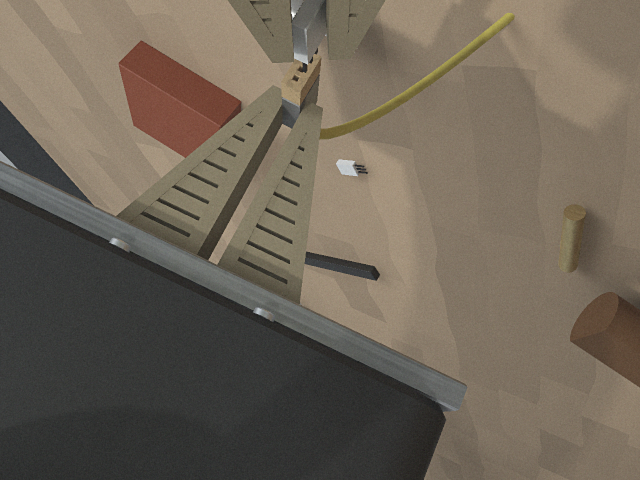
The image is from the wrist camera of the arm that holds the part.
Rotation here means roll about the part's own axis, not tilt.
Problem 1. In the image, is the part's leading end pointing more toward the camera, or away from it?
away
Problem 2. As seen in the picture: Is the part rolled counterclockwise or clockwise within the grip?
clockwise
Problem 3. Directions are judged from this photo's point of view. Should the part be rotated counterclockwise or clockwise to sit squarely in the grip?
counterclockwise
